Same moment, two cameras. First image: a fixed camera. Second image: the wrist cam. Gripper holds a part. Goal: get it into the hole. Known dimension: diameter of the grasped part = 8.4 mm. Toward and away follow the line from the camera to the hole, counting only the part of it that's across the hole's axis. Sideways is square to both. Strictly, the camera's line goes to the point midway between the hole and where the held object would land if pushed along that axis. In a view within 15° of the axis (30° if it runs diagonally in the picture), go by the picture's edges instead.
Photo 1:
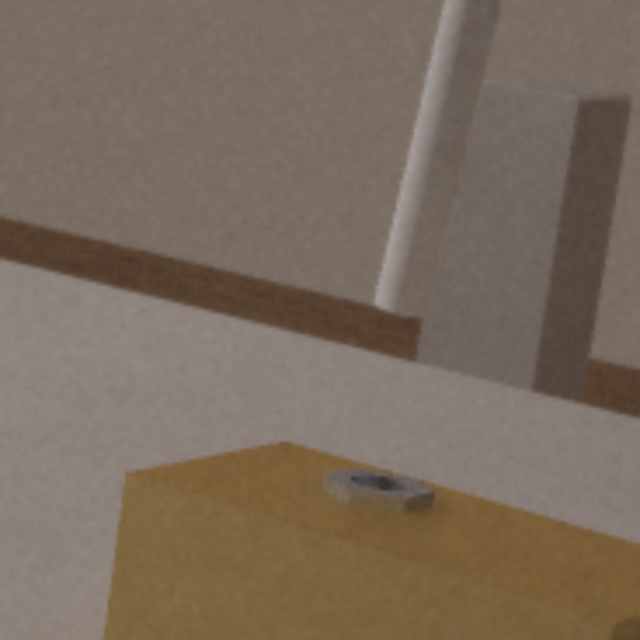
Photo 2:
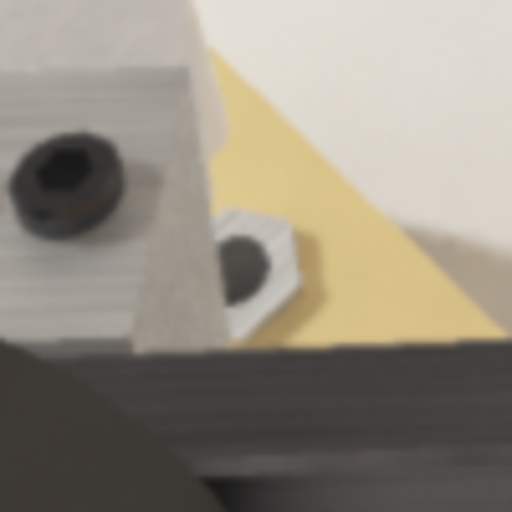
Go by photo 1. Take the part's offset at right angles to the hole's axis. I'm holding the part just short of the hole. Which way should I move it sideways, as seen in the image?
Right.

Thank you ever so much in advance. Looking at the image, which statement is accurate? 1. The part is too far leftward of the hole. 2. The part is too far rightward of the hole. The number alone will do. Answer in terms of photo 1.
1

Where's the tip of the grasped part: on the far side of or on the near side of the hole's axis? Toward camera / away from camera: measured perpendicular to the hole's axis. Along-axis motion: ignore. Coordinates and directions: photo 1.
Far side

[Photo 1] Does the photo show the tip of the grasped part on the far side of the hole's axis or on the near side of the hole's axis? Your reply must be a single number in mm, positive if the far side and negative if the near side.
2.4

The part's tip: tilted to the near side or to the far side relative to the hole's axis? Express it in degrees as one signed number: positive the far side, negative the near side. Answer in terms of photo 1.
4

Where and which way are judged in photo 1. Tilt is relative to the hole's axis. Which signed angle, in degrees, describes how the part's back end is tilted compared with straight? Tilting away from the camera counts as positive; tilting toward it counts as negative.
-4°

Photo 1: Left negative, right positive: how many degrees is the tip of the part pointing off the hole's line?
-4°

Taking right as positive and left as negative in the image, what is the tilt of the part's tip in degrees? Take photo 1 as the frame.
-4°
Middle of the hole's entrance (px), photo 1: [379, 482]
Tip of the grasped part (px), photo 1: [400, 308]
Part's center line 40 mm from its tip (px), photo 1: [459, 61]
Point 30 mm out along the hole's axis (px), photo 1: [408, 297]
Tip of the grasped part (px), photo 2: [191, 131]
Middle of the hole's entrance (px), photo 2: [234, 270]
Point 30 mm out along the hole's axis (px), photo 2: [186, 140]
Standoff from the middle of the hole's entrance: 27.6 mm
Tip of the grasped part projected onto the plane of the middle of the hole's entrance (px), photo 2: [235, 250]
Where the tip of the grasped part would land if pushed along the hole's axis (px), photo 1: [374, 478]

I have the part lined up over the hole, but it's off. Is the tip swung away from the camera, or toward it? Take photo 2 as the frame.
Away from the camera.

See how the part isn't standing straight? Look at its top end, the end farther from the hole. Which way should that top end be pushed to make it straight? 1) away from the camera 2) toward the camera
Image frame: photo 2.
1
